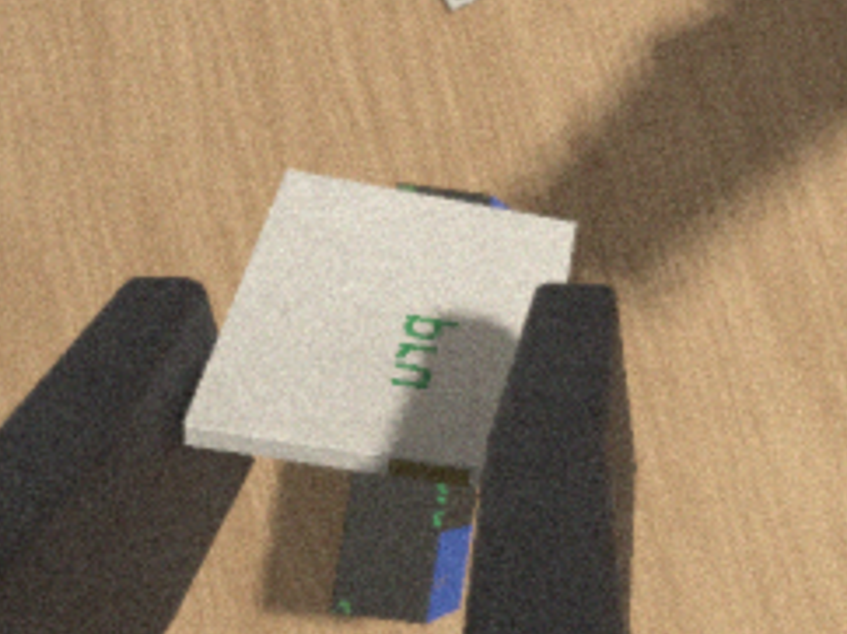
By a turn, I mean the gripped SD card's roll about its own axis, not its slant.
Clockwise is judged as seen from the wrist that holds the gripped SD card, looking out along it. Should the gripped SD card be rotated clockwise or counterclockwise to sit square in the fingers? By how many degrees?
16° counterclockwise

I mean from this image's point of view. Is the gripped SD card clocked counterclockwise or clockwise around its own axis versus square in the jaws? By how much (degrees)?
16° clockwise
